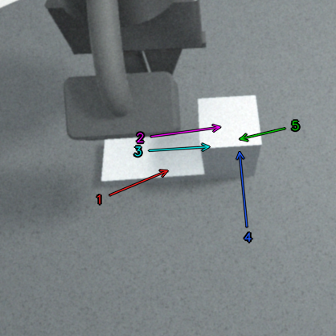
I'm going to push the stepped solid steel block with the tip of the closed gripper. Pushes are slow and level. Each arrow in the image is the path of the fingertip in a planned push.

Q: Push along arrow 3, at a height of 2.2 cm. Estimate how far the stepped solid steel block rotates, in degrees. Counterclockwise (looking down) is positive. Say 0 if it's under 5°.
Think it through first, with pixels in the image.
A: The push goes from [149, 150] to [208, 146].
In the image, it goes mostly right.
The center of mass is at [206, 145].
The push's line passes through the center of mass.
Pushing right, through the center of mass, slides it with almost no turn.
Answer: 0
